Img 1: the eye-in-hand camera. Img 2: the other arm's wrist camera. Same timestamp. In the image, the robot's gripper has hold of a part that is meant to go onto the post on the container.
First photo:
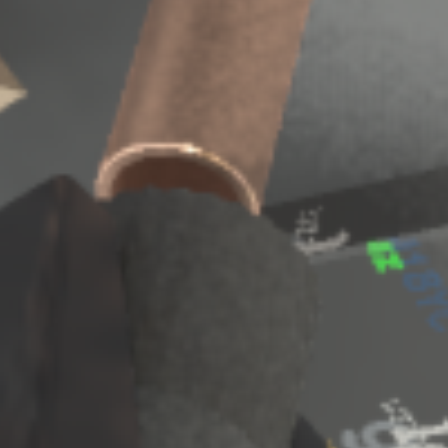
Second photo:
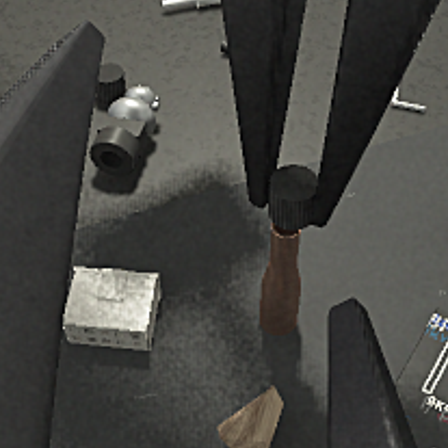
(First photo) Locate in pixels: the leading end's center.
[188, 282]
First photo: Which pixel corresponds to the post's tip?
[175, 203]
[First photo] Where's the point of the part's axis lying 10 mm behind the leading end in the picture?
[153, 411]
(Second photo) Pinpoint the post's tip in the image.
[286, 225]
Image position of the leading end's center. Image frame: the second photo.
[292, 212]
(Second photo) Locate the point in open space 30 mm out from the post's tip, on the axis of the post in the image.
[291, 163]
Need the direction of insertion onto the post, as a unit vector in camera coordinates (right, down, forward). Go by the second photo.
[0.00, 0.66, 0.75]
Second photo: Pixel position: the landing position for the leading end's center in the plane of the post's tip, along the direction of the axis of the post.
[291, 223]
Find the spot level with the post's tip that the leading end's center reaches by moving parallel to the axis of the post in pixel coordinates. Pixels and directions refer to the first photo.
[207, 208]
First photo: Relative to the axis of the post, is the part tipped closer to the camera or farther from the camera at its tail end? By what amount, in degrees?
Farther, 0.1 degrees
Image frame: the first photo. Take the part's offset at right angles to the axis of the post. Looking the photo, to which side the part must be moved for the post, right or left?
Left
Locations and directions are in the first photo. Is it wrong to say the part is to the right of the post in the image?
No
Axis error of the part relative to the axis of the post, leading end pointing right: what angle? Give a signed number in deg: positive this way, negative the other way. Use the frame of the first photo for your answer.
0.5
